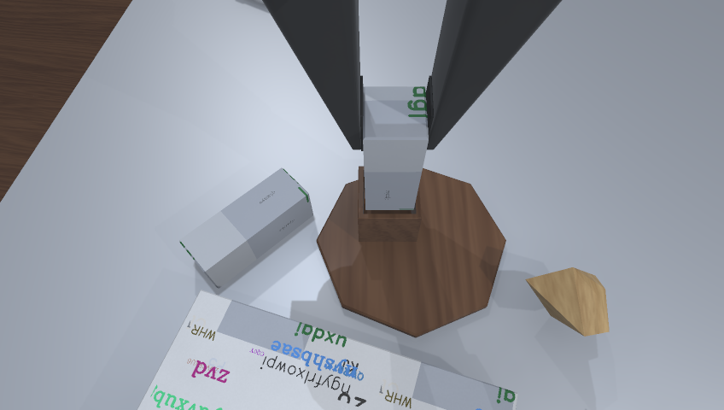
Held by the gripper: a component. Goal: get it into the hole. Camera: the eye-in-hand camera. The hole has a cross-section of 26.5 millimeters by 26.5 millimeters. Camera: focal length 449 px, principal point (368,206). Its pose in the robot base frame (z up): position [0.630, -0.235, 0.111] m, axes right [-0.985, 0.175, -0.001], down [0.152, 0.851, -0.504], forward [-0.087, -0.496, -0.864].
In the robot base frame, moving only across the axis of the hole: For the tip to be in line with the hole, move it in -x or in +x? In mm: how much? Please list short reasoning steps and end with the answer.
Move right ≈ 0.0 mm, along [-0.97, 0.25, 0.00]
Move away from the camera ≈ 2.3 mm, along [-0.25, -0.97, 0.00]
x: 0.0 × -0.97 + 2.3 × -0.25 = -0.6 mm
=> -x, 0.6 mm
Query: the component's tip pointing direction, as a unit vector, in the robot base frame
[-0.03, -0.12, -0.99]
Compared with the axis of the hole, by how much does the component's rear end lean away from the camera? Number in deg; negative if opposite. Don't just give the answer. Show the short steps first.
If it were straight, the component would be seen about 33° from end-on
It's seen about 26° from end-on
Its rear end leans 33 - 26 = 7° toward the camera, so its tip points away from the camera
=> -7
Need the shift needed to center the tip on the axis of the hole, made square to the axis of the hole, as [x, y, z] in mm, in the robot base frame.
[-0.6, -2.2, 0.0]
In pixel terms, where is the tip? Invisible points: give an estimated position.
(389,189)
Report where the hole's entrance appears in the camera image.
(388,191)
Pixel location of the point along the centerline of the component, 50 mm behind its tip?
(393,134)
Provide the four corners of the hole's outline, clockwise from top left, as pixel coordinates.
(363,169), (413,169), (416,213), (362,213)
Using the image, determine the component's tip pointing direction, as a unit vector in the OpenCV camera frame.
[0.01, 0.40, 0.92]
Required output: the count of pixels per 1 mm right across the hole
2.0
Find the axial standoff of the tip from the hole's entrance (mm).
5.5 mm
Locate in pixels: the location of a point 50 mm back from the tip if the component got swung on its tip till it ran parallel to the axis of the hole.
(393,122)
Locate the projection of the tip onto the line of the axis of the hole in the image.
(389,185)
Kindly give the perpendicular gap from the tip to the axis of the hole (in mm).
2.3 mm
